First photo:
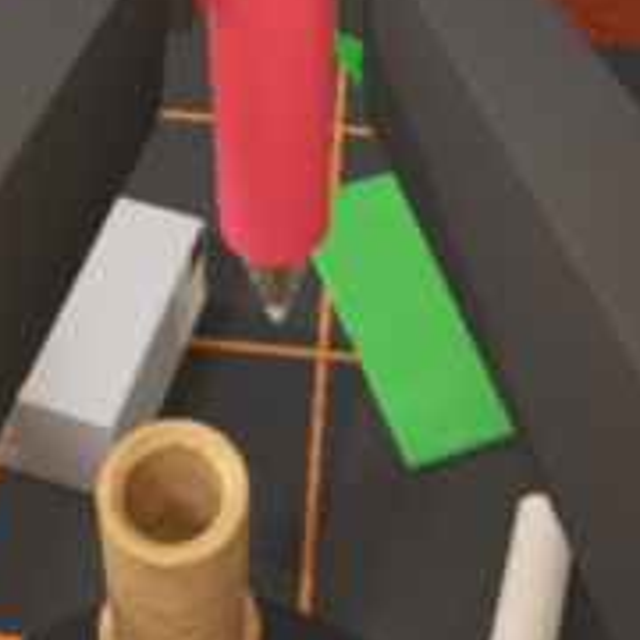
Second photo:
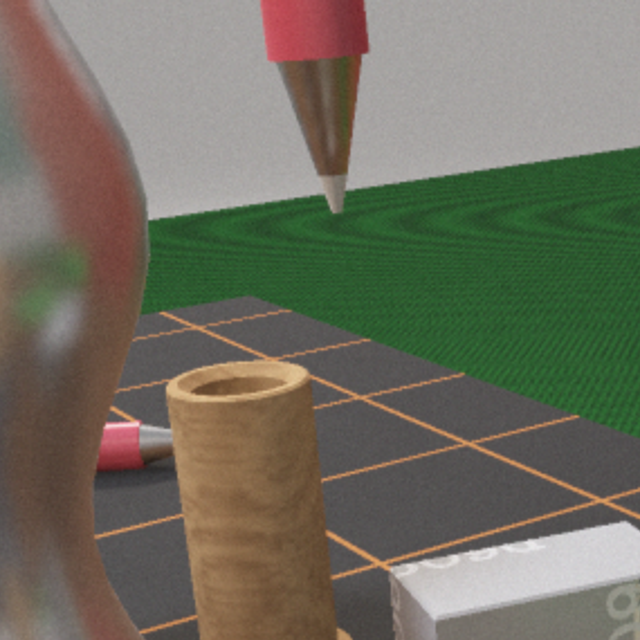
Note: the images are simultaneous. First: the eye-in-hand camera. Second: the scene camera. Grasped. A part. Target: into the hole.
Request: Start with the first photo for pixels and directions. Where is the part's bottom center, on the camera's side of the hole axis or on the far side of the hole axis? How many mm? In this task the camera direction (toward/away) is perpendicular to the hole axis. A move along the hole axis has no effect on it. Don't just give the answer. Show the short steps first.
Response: The first photo: bottom at (277, 318), hole at (173, 487)
The second photo: bottom at (337, 212), hole at (238, 378)
Let g be the gap along the axis, d the offset away from the first photo's camera, and s the offset to the right in the first photo
s ≈ 12.6 mm
In the first photo it looks 17.5 mm out along the axis: 0.47 g + 0.88 d - 0.06 s = 17.5
In the second photo it looks 19.1 mm out along the axis: 0.97 g + 0.13 d - 0.22 s = 19.1
Solving: g = 21.3 mm, d = 9.4 mm
Answer: 9.4 mm to the far side
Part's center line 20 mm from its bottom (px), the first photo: (275, 210)
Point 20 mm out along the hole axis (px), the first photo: (169, 397)
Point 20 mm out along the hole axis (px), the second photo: (219, 224)
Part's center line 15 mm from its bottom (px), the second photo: (322, 86)
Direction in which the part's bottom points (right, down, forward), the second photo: [0.07, 0.94, 0.34]
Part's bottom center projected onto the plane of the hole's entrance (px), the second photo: (353, 380)
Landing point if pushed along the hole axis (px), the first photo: (273, 416)
